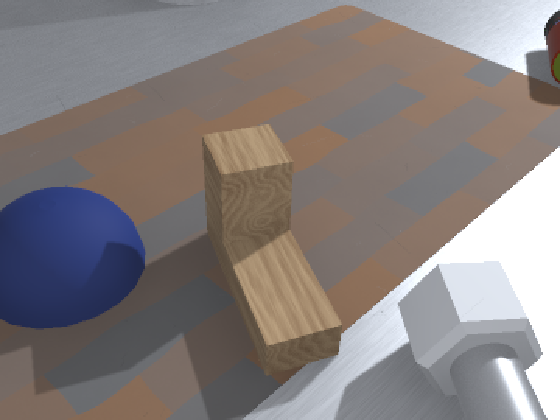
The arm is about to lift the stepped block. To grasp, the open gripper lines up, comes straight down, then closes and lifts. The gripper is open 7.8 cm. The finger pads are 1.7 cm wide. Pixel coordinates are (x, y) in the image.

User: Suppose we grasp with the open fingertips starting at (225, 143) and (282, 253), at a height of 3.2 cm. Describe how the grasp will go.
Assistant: It's held firmly, and lifts cleanly.
